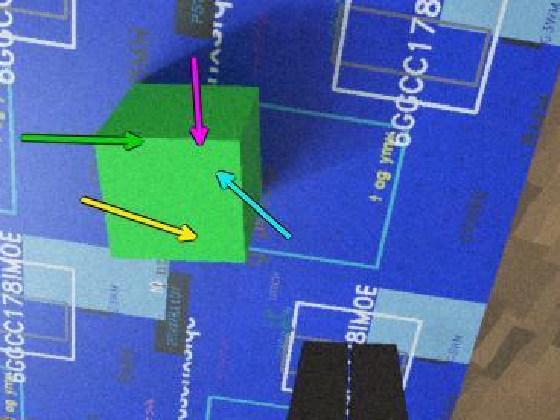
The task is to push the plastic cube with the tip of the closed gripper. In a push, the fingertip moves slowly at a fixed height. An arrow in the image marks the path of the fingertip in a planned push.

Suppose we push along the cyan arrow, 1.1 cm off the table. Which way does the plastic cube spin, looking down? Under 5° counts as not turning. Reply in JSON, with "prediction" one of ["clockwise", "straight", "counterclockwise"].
{"prediction": "straight"}
